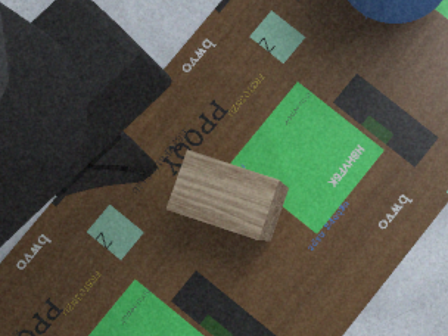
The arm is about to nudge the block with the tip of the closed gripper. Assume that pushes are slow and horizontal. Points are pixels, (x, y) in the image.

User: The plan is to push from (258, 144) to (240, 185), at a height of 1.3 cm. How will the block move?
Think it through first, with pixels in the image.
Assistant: In the image, it goes mostly down.
The center of mass is at (231, 198). Projected to the push's height, it's at (235, 199).
The push's line passes through the center of mass.
Pushing down, through the center of mass, slides it with almost no turn.
Answer: It slides along with almost no turn.
